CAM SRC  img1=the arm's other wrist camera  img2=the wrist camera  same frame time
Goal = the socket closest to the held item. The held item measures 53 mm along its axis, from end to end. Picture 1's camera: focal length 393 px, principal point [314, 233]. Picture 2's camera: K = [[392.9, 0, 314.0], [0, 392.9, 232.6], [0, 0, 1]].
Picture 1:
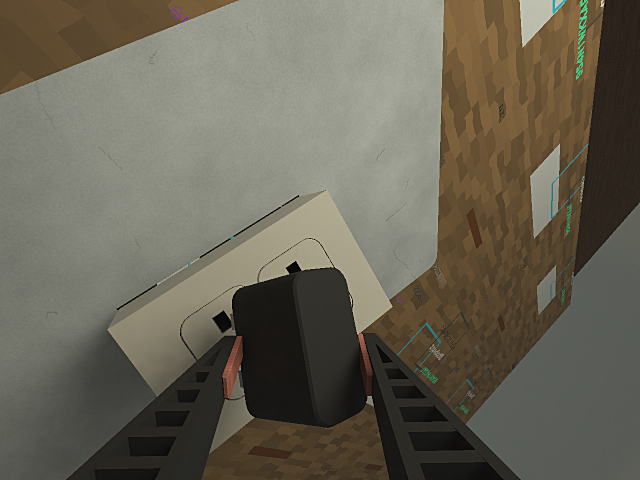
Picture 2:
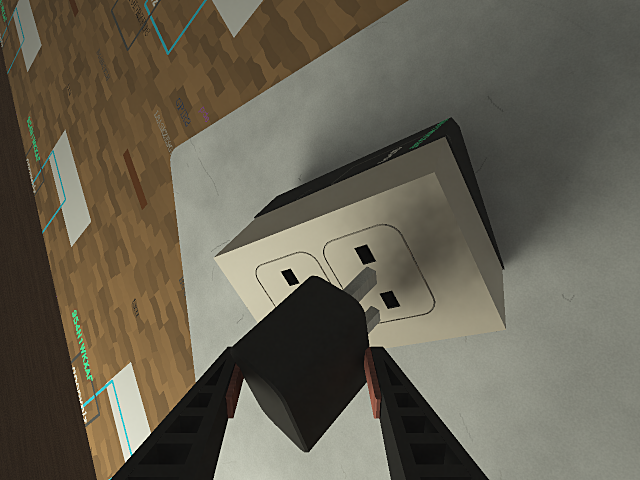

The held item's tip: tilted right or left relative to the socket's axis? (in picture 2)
right

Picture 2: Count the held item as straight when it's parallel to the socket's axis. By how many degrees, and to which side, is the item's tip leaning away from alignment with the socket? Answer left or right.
19 degrees, right

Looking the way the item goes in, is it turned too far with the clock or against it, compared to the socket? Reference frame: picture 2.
With it

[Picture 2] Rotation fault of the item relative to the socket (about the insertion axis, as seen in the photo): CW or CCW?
CW

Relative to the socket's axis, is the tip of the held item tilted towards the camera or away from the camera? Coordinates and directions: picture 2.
towards

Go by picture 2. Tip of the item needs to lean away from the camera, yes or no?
Yes

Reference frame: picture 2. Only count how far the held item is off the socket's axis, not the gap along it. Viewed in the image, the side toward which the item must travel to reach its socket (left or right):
Left

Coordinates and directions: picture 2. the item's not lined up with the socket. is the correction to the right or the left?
to the left
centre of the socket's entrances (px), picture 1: [237, 342]
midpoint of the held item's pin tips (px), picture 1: [238, 349]
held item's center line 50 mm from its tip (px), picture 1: [326, 342]
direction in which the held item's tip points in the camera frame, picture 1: [-0.68, 0.25, 0.69]
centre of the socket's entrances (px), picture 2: [377, 277]
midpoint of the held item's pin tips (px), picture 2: [374, 294]
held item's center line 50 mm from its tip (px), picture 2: [276, 397]
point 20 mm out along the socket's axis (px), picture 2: [365, 310]
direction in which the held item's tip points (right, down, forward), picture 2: [0.68, -0.56, 0.47]
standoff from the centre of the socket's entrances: 9.9 mm
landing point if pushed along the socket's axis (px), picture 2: [380, 278]
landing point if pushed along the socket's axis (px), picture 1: [234, 342]
